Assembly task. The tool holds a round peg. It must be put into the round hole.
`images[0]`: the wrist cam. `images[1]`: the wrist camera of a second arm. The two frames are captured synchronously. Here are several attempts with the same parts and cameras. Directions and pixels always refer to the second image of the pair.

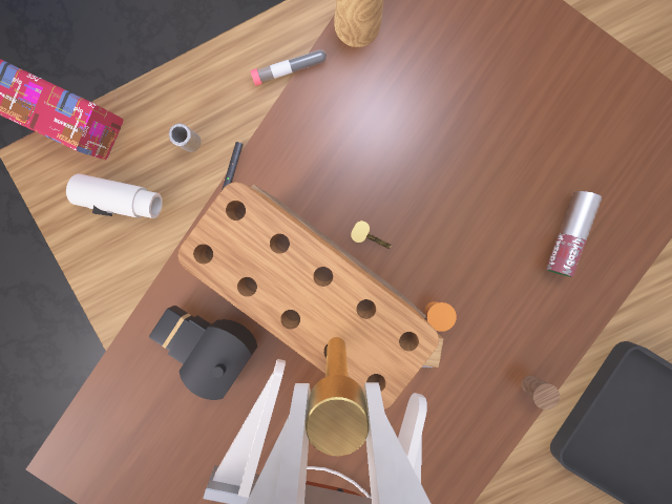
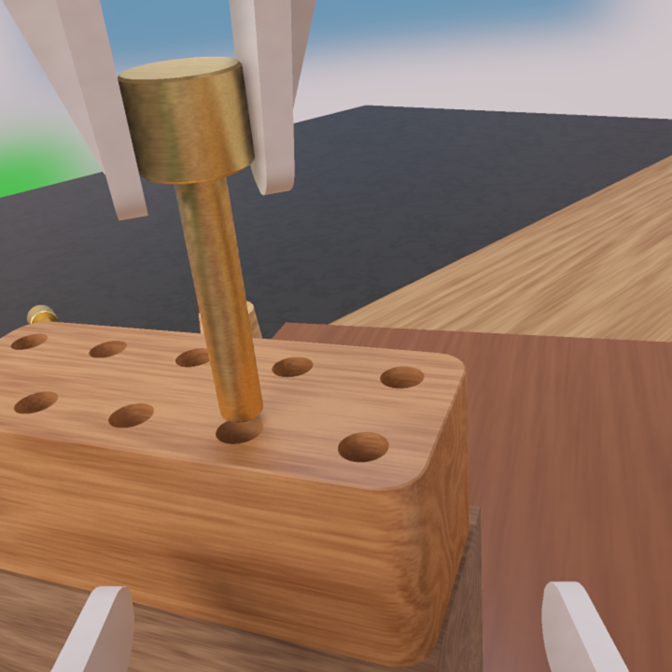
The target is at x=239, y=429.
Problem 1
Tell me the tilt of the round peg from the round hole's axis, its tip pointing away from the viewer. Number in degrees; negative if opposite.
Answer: 4

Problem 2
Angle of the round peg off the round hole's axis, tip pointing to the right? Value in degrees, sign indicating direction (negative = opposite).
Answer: 0

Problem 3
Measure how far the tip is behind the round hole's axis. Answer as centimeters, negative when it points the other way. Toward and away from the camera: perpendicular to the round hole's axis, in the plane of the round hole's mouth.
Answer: 0.39
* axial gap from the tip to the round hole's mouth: 0.19 cm

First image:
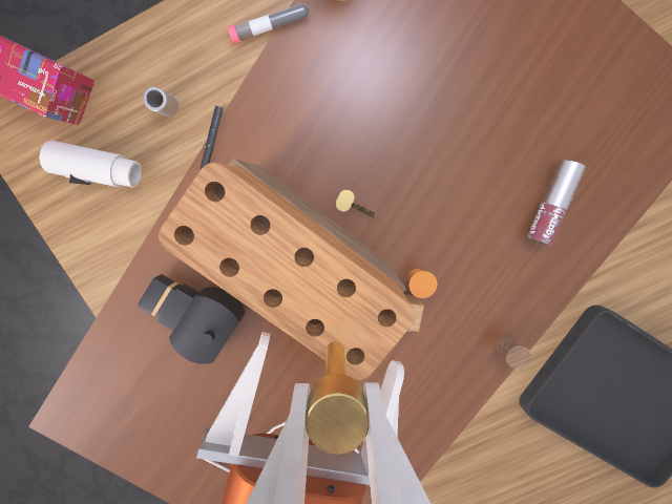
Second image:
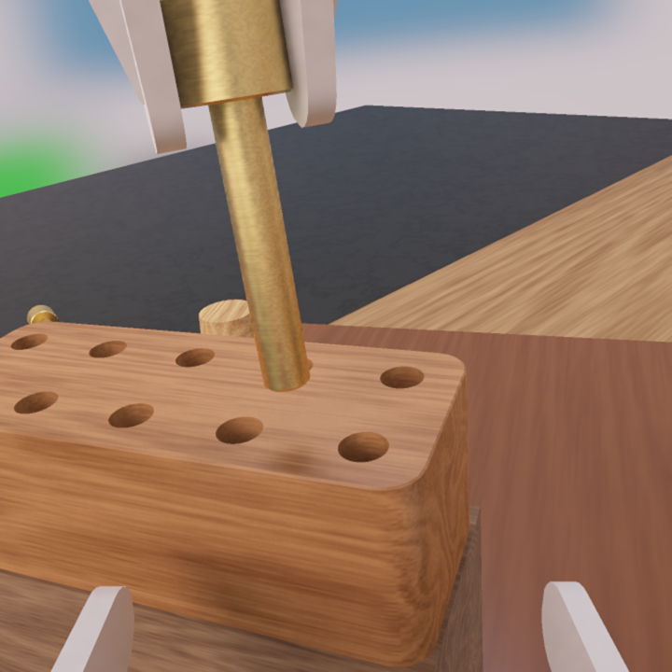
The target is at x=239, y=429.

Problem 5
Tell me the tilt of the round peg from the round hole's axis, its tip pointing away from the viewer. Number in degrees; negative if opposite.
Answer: -6

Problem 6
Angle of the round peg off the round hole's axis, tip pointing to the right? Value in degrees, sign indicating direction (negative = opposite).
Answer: 1

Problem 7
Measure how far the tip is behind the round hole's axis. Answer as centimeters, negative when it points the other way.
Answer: -0.57
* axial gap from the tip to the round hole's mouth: 1.22 cm

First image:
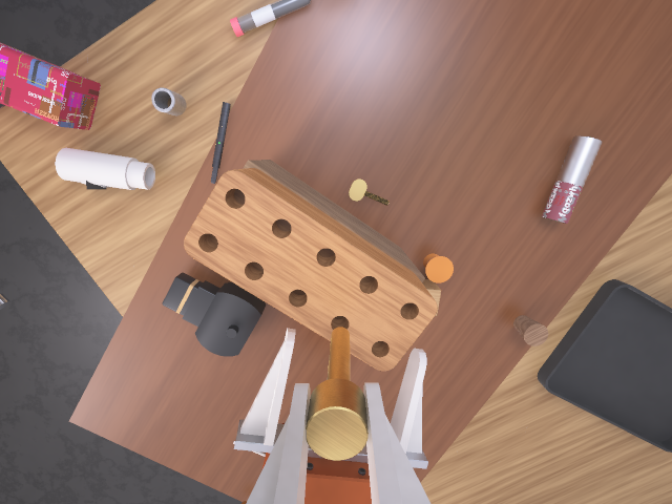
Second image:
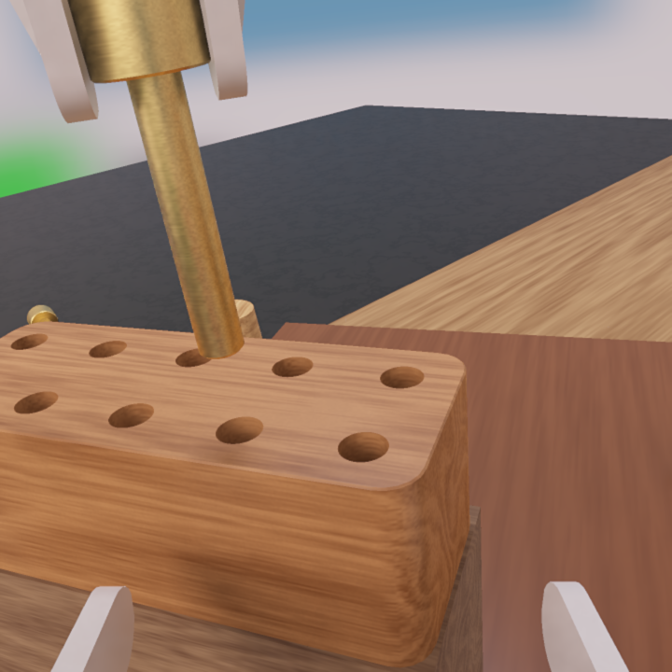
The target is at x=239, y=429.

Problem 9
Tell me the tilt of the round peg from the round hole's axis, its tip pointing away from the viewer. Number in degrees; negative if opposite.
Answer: 0

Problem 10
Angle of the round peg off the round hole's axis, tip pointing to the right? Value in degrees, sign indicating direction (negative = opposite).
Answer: 3

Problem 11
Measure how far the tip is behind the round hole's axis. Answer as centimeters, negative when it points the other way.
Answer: 0.27
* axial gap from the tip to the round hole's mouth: 1.78 cm

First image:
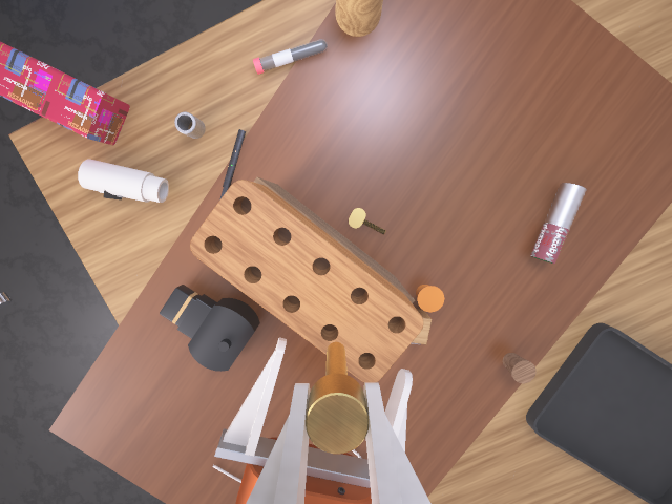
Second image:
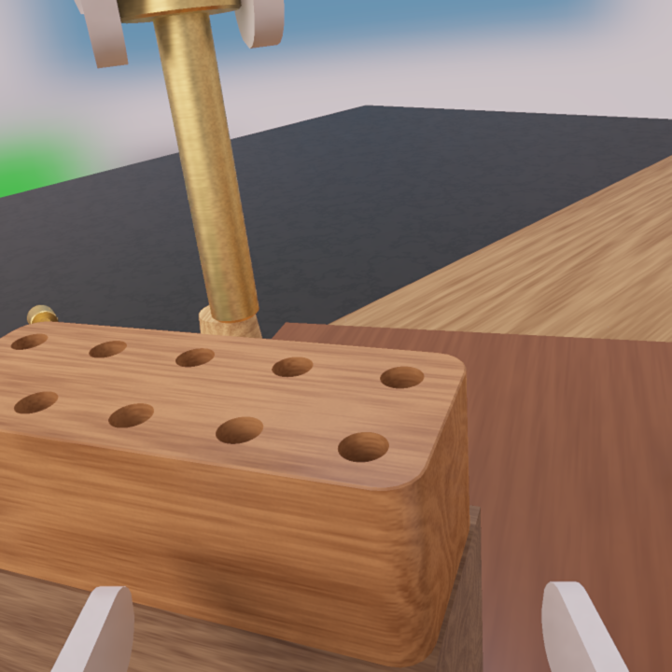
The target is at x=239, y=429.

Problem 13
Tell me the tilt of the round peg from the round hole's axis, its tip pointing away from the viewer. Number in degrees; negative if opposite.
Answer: -3

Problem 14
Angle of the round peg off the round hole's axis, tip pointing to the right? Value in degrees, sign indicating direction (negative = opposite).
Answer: 0

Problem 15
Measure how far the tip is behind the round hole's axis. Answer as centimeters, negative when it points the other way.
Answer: 0.02
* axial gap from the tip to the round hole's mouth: 2.58 cm

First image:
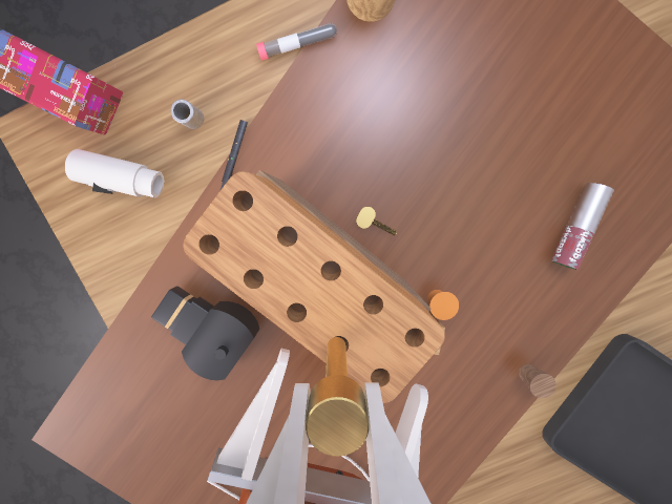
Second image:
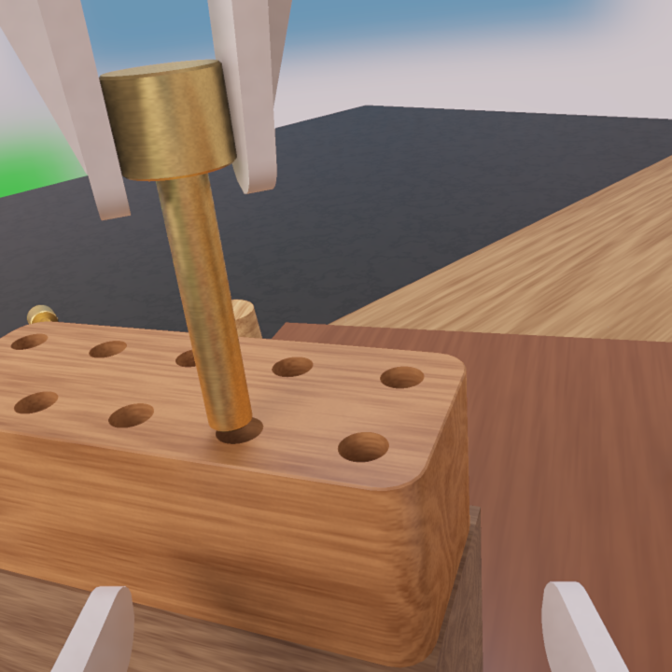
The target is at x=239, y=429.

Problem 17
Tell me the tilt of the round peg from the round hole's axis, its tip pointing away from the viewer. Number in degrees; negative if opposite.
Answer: 0

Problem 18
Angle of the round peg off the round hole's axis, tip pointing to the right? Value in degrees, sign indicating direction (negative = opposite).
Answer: 0

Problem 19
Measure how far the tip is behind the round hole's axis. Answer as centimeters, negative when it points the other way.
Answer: 0.07
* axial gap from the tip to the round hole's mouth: 0.20 cm
